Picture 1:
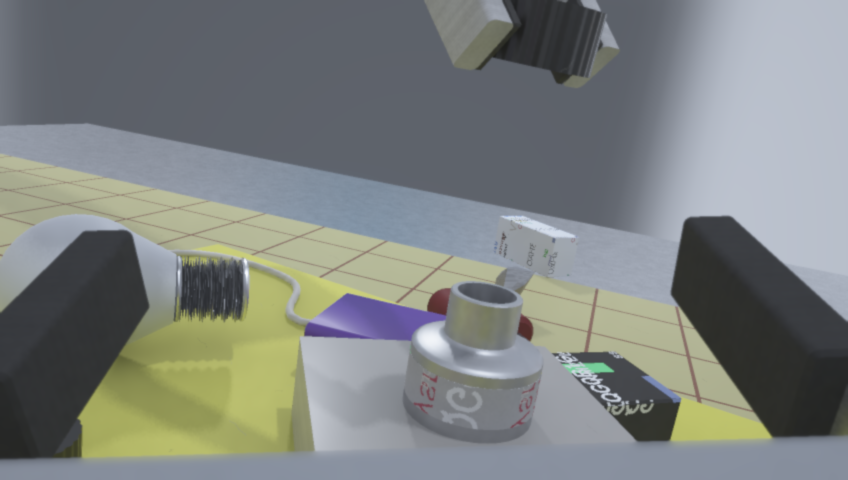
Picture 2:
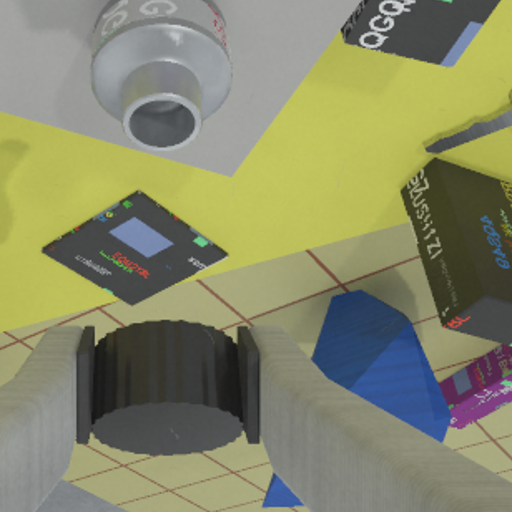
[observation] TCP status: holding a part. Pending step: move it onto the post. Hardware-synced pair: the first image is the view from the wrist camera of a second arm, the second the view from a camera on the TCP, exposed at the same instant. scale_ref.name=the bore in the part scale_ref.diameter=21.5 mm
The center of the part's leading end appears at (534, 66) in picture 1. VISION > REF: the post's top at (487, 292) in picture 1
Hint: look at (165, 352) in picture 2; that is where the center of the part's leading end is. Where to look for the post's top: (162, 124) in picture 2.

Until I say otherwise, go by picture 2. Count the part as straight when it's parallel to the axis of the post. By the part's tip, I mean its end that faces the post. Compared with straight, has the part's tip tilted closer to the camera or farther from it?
Closer to the camera.
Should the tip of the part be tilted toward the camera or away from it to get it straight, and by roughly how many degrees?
Away from the camera, 5°
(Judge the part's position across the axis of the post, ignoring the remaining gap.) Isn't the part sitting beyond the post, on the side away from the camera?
Yes
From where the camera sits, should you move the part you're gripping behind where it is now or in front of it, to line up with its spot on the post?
In front
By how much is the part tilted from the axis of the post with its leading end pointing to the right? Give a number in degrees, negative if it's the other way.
0
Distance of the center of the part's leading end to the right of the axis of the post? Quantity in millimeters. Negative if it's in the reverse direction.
-0.1
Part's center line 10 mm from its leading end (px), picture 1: (545, 24)
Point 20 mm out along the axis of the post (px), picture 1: (500, 221)
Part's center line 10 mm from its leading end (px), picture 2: (166, 404)
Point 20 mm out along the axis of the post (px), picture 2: (163, 185)
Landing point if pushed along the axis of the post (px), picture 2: (161, 130)
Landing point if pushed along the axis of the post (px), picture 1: (492, 295)
